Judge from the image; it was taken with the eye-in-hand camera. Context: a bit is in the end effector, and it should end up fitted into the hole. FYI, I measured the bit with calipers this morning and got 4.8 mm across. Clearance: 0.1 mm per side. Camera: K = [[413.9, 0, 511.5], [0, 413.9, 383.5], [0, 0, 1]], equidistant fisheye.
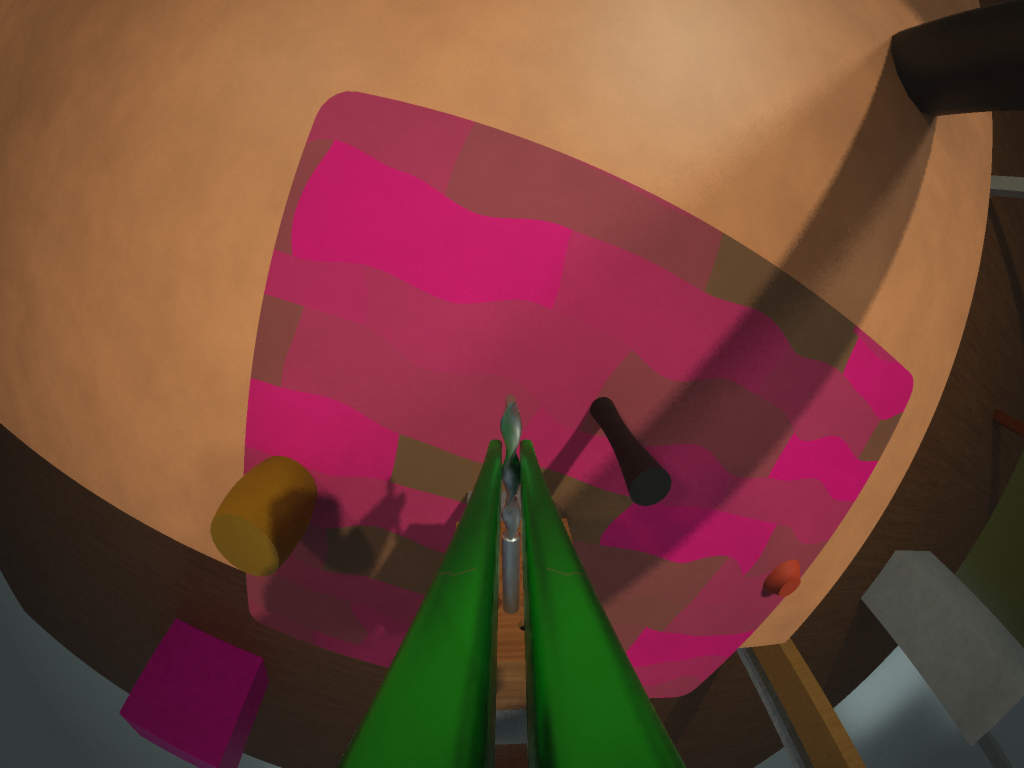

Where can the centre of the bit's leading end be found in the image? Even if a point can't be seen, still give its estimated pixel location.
x=511, y=608
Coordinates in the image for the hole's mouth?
x=526, y=624
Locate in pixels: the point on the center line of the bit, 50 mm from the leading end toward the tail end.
x=510, y=466
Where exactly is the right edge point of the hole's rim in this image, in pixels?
x=534, y=624
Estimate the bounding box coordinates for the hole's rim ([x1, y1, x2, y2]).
[517, 618, 534, 631]
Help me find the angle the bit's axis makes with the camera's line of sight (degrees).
39.5°
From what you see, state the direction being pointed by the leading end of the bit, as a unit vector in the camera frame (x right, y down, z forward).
[0.00, 0.94, 0.33]
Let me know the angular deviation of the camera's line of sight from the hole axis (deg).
37.3°
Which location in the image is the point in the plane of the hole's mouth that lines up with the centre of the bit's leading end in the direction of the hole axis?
x=511, y=622
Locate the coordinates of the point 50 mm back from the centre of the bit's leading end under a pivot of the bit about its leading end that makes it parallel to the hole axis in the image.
x=510, y=466
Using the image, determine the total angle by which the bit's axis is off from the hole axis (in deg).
0.0°
